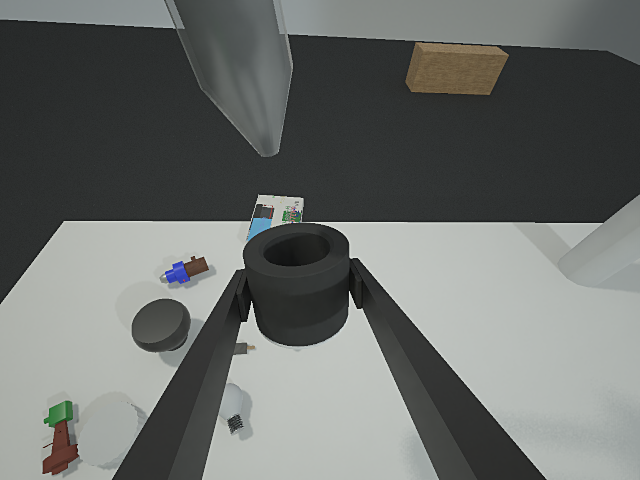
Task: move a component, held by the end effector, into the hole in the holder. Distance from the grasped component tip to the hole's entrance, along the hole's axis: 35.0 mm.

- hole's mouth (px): [296, 244]
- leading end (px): [269, 151]
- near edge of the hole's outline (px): [299, 263]
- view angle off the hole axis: 60°
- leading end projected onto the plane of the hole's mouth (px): [281, 245]

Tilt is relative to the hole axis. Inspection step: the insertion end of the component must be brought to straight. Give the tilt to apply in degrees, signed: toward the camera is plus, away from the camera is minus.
16°

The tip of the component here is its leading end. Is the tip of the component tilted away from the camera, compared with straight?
Yes

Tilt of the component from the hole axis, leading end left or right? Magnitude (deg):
8° right

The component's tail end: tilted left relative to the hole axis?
yes
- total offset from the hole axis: 5.9 mm
